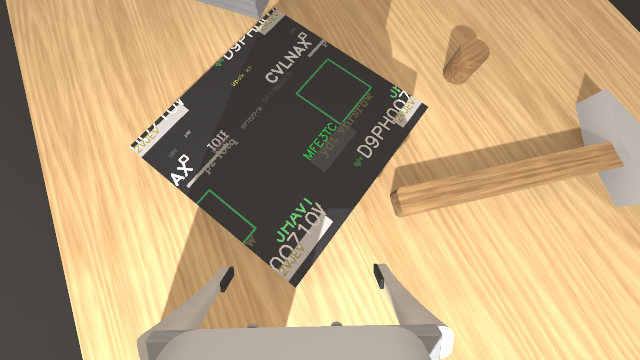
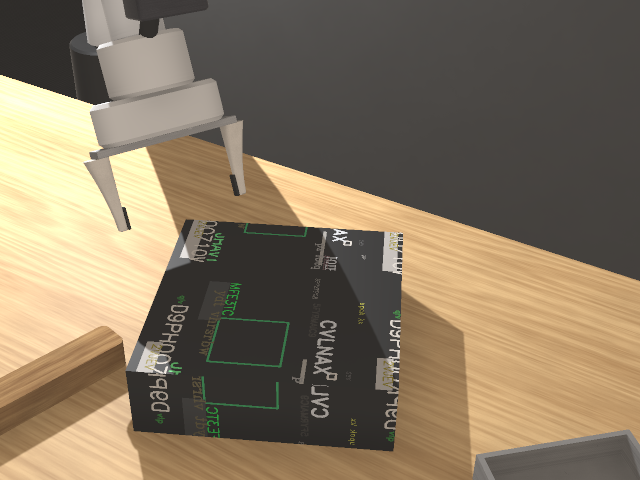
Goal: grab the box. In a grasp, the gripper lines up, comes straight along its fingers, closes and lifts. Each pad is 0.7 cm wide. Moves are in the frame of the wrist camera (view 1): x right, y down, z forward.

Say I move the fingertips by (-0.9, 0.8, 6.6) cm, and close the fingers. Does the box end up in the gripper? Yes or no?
No
